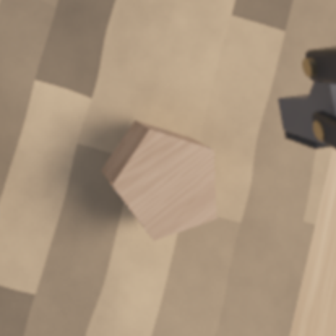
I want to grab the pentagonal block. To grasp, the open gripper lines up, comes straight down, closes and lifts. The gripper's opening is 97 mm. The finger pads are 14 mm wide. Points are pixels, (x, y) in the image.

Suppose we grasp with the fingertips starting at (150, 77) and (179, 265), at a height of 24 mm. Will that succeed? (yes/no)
yes
